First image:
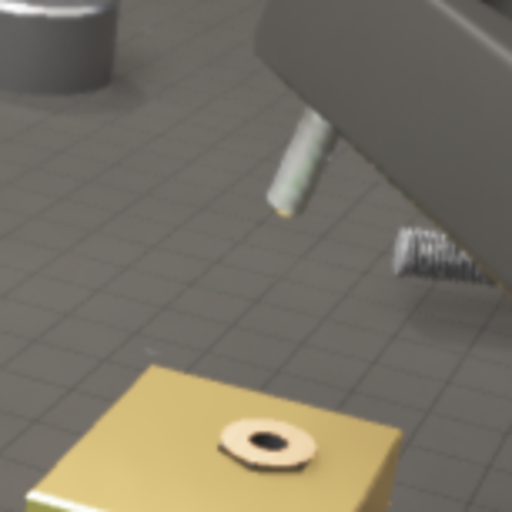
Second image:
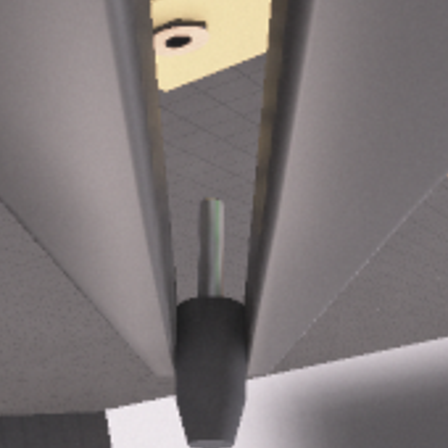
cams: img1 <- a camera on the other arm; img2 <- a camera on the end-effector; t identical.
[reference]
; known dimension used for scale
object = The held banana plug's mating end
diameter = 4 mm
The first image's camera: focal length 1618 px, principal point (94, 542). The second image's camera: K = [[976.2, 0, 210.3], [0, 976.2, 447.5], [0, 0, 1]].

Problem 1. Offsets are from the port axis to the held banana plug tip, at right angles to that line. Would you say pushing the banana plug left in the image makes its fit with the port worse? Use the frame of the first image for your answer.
Yes
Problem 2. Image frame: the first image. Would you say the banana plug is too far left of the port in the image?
Yes
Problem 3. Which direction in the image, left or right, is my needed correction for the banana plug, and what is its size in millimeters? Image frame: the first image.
Right, 2.2 mm
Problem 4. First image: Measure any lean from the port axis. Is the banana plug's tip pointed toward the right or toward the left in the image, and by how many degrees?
Toward the left, 15.2°
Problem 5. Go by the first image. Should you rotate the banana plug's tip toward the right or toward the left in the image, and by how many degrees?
Toward the right, 15.2°
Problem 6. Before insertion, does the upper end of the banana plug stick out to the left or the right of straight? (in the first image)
right
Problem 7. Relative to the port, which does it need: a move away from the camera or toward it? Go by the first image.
toward
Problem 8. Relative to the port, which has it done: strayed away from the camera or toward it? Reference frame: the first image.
away
